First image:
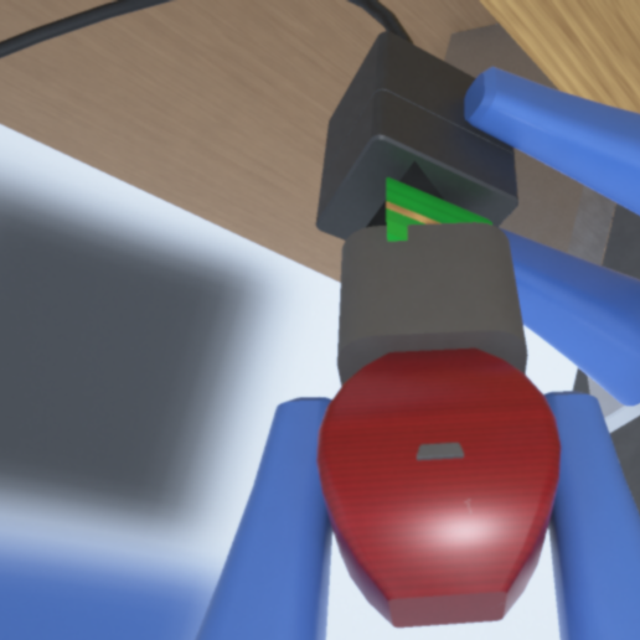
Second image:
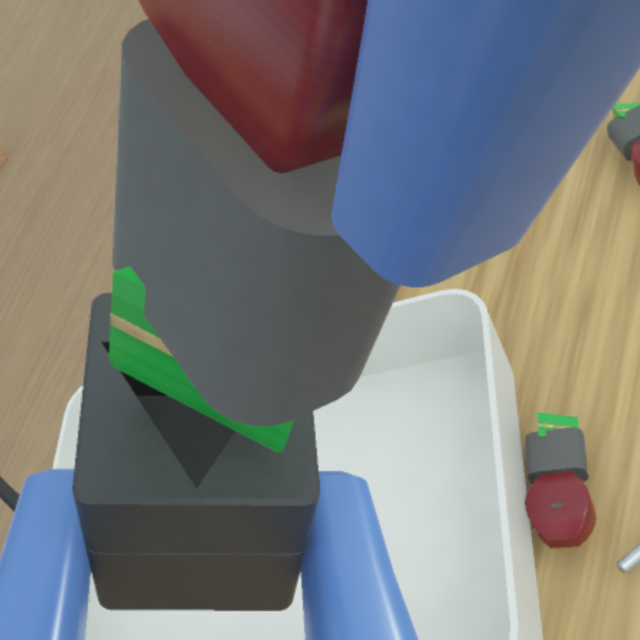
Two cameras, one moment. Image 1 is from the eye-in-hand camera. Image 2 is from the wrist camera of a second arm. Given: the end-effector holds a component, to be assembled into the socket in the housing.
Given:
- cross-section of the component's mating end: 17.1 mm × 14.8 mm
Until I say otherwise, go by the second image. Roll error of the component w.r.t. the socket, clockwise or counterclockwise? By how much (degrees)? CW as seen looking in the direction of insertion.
Counterclockwise, 31.3 degrees
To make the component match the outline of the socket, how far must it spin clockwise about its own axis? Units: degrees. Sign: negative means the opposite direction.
31.3
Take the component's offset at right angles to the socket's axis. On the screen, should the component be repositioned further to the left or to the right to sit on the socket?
It should be repositioned further to the left.
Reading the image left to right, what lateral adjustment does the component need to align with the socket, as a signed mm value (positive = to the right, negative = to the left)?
-2.0 mm
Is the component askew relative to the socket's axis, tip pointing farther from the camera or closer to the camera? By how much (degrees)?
Closer, 0.4 degrees
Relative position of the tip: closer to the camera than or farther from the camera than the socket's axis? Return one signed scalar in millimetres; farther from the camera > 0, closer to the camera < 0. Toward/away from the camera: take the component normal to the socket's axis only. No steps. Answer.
-0.3
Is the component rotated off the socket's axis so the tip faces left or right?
Left
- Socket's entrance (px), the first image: (415, 216)
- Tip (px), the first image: (424, 221)
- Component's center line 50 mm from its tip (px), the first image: (444, 545)
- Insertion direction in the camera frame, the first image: [-0.02, -0.83, 0.55]
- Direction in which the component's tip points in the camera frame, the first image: [-0.07, -0.78, 0.63]
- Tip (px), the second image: (219, 373)
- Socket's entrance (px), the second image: (197, 387)
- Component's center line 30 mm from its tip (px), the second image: (287, 68)
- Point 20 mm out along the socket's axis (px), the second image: (198, 221)
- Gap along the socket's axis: 2.6 mm
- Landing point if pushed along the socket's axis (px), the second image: (218, 390)
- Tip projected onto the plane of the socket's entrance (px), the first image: (424, 209)
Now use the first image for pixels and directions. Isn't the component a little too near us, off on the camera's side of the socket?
Yes
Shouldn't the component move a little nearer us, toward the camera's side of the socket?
No
